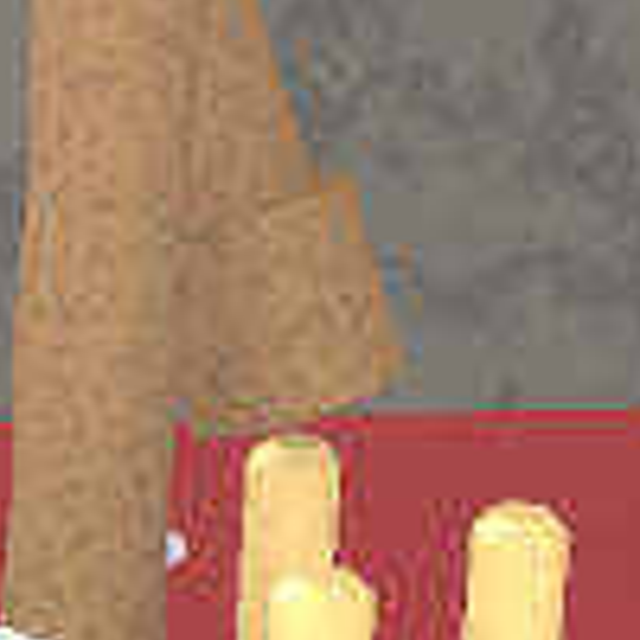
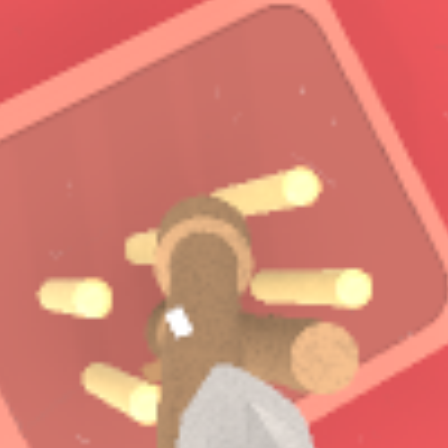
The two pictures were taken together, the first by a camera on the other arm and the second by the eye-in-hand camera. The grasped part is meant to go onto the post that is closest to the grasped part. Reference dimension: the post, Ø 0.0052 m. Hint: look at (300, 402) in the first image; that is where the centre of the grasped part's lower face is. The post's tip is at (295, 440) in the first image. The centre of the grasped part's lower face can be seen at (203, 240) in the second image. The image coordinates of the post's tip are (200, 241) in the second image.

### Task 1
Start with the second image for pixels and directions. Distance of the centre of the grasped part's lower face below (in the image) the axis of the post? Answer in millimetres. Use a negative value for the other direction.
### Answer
0
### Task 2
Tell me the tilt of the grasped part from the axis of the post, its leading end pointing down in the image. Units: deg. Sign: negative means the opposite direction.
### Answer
-17
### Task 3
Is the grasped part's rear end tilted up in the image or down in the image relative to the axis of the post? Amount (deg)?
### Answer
17° down
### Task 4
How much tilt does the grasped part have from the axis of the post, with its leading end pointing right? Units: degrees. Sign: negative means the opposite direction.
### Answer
11
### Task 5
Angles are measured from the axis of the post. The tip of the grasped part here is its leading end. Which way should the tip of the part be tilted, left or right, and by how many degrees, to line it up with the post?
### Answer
Left, 11 degrees
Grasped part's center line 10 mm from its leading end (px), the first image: (250, 233)
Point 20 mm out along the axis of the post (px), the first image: (319, 92)
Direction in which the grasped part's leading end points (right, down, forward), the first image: [0.25, 0.95, 0.17]
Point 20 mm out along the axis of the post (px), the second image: (233, 237)
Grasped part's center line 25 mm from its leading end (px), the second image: (203, 296)
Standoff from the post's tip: 2 mm
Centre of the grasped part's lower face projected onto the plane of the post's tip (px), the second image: (200, 240)
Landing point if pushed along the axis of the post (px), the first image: (297, 440)
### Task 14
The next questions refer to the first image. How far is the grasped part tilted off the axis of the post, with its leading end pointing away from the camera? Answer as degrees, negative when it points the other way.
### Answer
-5
